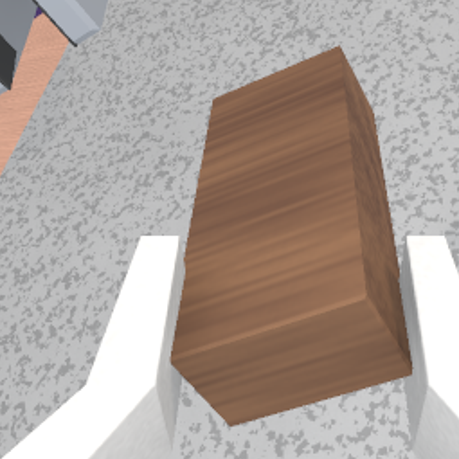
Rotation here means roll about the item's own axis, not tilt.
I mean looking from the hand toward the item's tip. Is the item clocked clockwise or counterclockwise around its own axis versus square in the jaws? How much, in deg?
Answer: counterclockwise, 25.9°
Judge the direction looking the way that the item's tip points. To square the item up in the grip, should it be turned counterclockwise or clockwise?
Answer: clockwise
